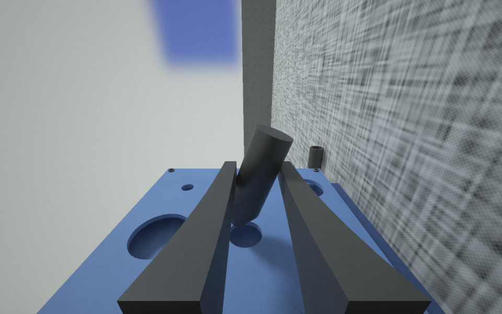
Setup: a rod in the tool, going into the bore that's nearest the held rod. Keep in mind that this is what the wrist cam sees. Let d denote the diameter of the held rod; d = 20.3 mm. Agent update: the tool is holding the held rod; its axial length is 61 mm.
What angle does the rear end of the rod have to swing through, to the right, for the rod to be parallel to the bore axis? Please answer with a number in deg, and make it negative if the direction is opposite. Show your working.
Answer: Leading end at (237, 222)
50 mm back along its center line: (266, 151)
If it were straight, that would be at (234, 146)
The difference has a component of 32.6 px to the right
At about 1.92 px/mm, that's 32.6 / 1.92 = 17.0 mm
Its rear end leans asin(17.0 / 50) = 20° that way, so its leading end points to the left
Answer: -20

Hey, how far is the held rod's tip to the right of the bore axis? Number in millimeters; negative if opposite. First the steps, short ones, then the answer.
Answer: Leading end at (237, 222), bore at (245, 233)
Gap along the axis ≈ 9.4 mm
Pushed straight in, it lands at (237, 233)
Its miss has a component of 7.9 px to the left
Scale that way ≈ 1.56 px/mm
Offset = 7.9 / 1.56 = 5.1 mm
Answer: -5.1
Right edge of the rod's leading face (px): (242, 223)
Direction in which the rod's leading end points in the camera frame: [-0.34, 0.87, 0.36]
